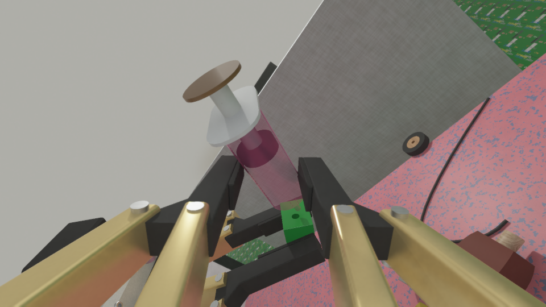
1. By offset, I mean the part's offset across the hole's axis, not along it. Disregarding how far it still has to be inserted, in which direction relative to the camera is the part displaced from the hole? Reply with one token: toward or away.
away

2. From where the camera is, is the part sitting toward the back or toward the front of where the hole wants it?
back

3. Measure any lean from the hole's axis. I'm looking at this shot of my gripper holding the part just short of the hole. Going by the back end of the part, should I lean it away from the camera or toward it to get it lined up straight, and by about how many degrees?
Away from the camera, 10.9°

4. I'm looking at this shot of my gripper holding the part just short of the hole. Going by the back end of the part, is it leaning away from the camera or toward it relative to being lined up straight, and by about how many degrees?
Toward the camera, 10.9°

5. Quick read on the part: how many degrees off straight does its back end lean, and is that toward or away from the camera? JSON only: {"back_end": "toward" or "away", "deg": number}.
{"back_end": "toward", "deg": 10.9}

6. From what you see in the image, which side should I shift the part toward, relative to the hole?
The left

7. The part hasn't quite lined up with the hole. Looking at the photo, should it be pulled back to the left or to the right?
It should be pulled back to the left.

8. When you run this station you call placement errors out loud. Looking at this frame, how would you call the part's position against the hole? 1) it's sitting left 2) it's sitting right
2

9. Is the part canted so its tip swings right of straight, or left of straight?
Right

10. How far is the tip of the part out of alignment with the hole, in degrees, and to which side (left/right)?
15.6 degrees, right

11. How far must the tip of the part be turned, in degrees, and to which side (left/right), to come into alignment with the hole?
15.6 degrees, left
